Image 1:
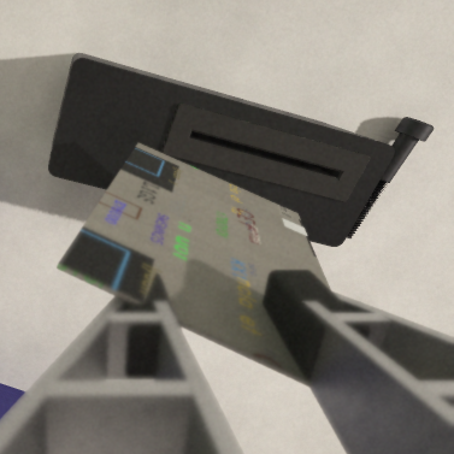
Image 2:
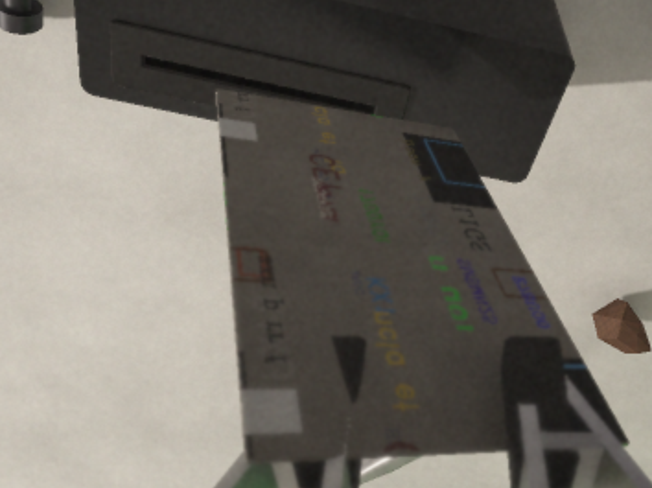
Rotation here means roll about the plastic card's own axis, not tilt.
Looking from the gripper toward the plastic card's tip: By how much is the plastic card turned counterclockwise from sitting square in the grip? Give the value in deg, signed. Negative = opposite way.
-20
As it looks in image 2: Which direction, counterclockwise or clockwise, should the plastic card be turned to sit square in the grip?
counterclockwise
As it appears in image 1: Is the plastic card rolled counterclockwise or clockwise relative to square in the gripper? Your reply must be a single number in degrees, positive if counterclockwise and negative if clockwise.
-20
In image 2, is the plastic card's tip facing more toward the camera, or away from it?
away
